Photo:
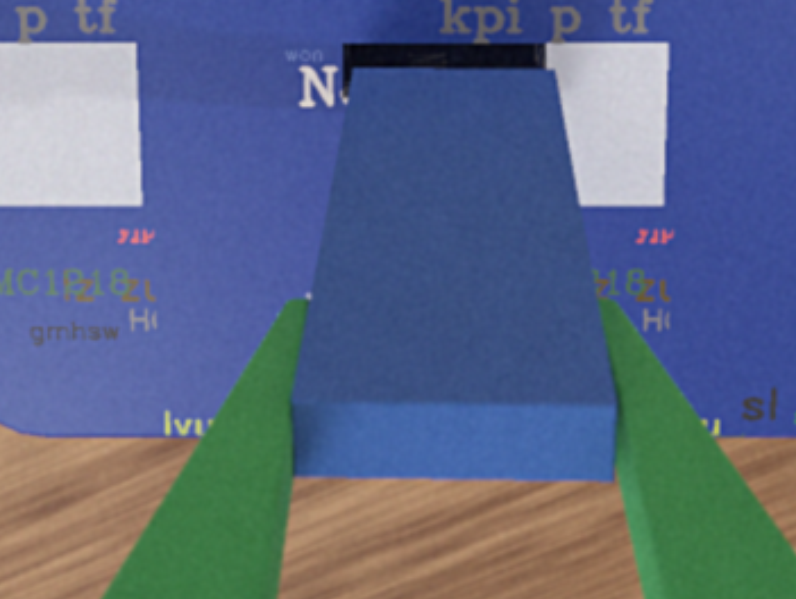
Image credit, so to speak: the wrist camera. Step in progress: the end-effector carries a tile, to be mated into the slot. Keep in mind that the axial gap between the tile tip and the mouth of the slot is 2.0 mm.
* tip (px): [454, 93]
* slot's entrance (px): [444, 70]
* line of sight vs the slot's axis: 19°
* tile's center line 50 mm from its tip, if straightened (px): [466, 285]
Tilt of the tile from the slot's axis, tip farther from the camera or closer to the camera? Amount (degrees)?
closer, 1°
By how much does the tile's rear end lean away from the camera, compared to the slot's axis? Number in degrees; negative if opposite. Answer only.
1
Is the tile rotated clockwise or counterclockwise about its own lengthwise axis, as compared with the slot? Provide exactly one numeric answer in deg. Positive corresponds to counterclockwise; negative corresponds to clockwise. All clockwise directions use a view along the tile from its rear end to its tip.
0
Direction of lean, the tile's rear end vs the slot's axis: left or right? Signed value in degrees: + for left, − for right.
1
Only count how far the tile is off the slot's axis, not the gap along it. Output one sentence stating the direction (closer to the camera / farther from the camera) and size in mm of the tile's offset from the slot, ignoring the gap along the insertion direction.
The tile is 2 mm farther from the camera.
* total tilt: 2°
